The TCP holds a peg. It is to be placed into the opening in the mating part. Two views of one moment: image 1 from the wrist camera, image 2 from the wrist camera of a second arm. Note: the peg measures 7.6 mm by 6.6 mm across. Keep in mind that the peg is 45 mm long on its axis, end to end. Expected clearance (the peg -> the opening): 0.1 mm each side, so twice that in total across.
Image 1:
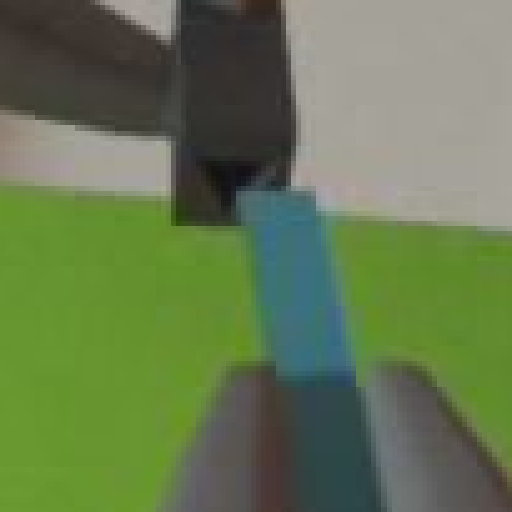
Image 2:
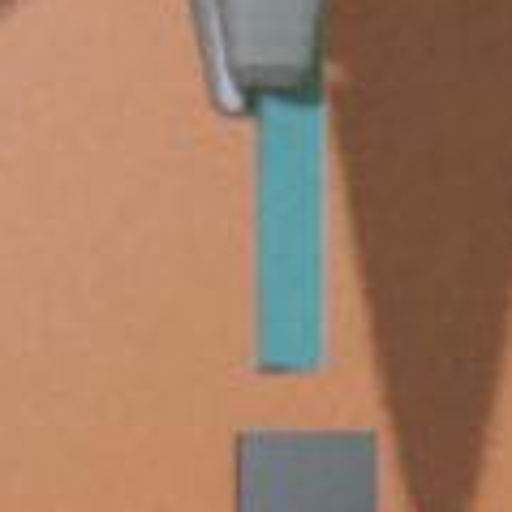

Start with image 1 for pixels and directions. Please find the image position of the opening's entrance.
(234, 179)
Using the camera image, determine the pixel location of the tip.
(273, 205)
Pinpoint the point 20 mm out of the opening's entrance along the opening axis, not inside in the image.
(243, 311)
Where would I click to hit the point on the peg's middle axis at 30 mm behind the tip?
(315, 427)
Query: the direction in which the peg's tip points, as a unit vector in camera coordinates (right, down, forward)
[-0.07, -0.62, 0.78]
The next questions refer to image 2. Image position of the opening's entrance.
(303, 432)
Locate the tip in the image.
(280, 371)
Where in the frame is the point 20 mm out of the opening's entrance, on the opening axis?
(303, 227)
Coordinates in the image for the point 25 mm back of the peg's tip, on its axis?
(280, 123)
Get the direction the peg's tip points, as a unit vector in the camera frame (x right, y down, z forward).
[0.00, 1.00, -0.02]
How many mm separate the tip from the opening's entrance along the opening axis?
6 mm
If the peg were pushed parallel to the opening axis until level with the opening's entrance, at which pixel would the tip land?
(280, 433)
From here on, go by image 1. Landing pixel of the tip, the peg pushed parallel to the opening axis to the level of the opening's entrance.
(270, 167)
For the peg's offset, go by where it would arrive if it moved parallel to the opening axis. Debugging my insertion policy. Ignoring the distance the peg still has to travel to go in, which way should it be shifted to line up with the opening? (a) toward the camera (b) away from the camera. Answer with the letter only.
b
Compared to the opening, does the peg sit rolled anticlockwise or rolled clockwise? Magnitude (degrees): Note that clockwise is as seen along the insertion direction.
Anticlockwise, 5°
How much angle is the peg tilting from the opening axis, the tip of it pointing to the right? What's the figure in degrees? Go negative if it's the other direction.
-3
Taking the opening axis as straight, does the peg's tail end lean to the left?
No
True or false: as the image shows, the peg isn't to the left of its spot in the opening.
True
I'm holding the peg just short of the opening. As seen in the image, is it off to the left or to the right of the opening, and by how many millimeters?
To the right, 4 mm
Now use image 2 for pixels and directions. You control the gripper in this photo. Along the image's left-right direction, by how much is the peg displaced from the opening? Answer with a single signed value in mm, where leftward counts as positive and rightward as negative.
+2 mm
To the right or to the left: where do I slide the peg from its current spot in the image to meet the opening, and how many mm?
To the right, 2 mm
